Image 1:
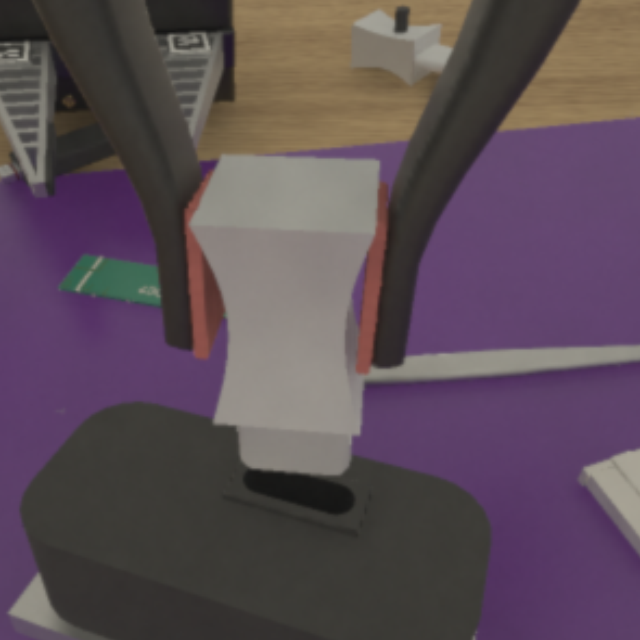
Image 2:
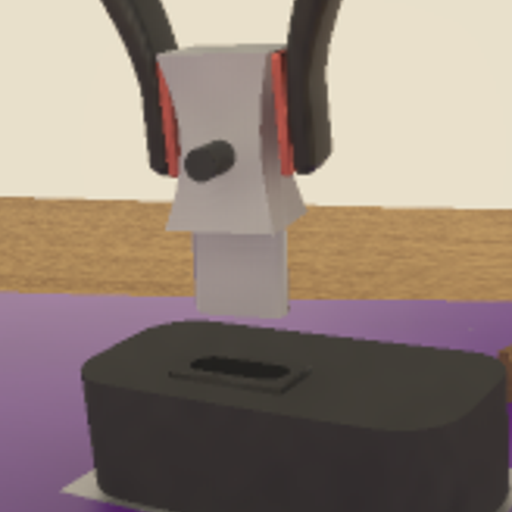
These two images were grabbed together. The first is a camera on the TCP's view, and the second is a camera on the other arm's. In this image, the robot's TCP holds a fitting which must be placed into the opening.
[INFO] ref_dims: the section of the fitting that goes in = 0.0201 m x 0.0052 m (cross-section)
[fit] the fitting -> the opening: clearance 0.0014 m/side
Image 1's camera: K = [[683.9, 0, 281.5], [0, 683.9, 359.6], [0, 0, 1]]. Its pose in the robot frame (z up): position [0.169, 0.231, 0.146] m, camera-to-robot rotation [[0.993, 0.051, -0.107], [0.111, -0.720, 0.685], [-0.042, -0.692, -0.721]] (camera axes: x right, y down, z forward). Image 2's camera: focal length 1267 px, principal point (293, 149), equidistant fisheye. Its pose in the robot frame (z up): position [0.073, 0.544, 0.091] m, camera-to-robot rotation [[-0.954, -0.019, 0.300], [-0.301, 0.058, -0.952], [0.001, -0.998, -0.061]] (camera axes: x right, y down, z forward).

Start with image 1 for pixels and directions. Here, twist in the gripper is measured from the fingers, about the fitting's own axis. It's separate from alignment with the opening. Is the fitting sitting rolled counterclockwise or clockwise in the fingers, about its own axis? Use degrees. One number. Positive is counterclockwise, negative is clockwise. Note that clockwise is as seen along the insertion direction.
0
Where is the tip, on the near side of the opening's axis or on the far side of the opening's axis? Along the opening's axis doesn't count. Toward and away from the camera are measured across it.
Near side
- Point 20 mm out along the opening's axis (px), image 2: (230, 275)
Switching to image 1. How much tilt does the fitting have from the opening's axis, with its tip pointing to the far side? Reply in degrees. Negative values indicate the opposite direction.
3
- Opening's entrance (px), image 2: (239, 367)
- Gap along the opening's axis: 10.9 mm
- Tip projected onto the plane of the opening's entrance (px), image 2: (247, 362)
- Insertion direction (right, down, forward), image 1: [-0.01, 0.79, 0.61]
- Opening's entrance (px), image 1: (298, 488)
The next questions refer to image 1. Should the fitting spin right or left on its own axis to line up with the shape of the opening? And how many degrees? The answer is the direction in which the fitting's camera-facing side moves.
12° left
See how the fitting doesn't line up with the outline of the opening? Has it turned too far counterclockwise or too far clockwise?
counterclockwise
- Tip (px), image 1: (294, 461)
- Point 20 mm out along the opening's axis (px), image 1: (301, 413)
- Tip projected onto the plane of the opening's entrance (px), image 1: (293, 500)
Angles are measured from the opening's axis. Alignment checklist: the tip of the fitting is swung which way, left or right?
right
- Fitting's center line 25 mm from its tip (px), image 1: (293, 357)
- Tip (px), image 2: (242, 312)
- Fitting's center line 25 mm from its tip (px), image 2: (236, 193)
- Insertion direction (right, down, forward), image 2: [0.08, 0.98, 0.19]
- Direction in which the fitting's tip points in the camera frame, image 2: [0.04, 0.99, 0.16]
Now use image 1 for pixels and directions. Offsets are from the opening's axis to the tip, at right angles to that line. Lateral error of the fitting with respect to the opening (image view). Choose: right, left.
Left
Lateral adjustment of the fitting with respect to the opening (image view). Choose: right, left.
Right
